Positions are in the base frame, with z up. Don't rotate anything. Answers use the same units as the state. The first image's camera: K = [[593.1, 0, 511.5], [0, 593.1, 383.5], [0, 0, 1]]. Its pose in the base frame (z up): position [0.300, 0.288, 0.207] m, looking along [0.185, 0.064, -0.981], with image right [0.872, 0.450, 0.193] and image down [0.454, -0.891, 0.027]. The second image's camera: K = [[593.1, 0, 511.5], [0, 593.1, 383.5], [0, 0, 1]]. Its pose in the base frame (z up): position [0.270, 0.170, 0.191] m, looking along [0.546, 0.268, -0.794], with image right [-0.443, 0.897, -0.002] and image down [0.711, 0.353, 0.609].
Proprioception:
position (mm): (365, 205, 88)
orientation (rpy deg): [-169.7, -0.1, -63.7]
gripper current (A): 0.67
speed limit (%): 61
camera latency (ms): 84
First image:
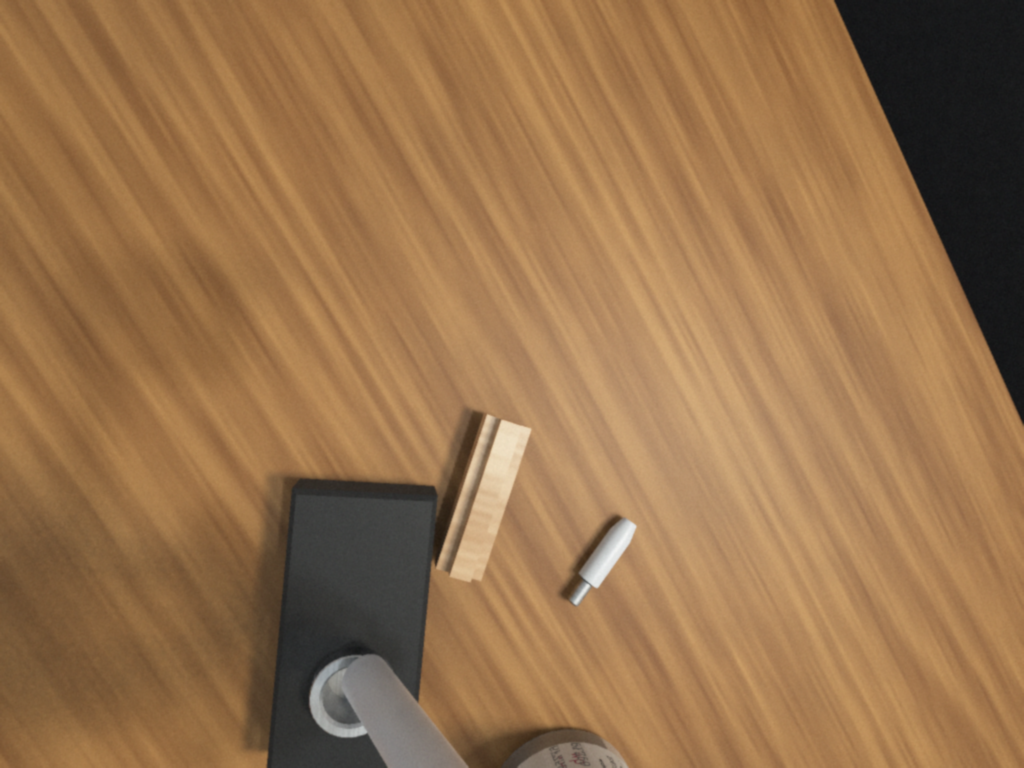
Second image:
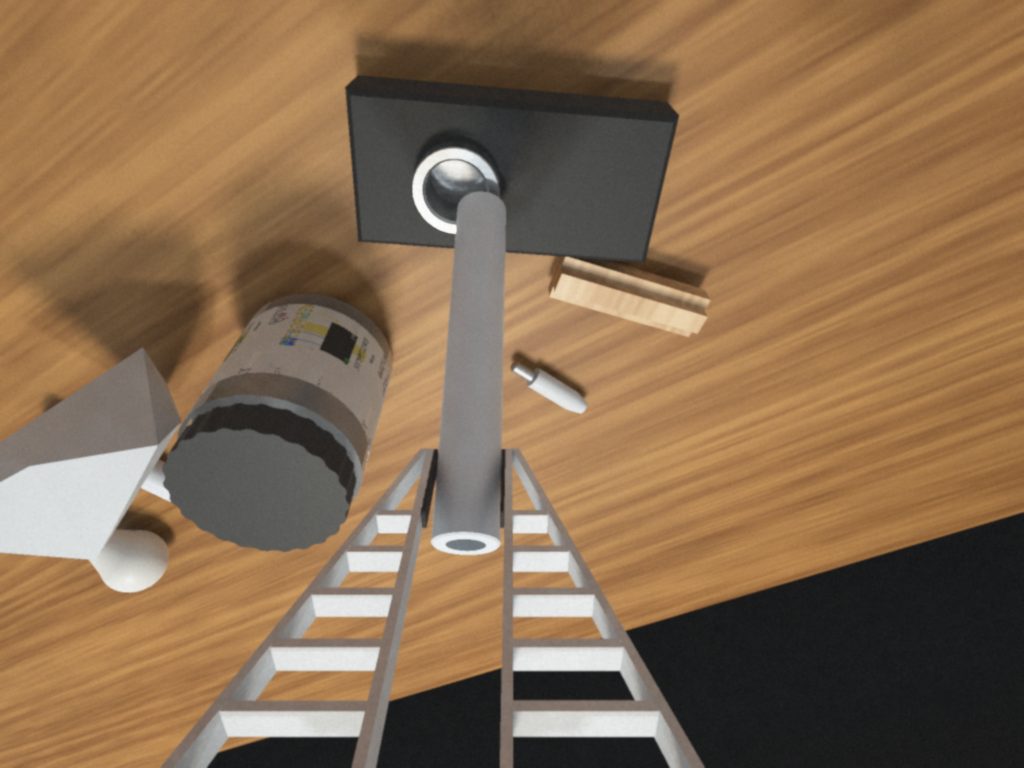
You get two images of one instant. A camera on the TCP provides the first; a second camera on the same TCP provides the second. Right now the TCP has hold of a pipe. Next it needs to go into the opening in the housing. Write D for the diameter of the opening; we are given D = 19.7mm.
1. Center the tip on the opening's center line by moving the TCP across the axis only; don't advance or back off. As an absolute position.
(365, 196, 88)
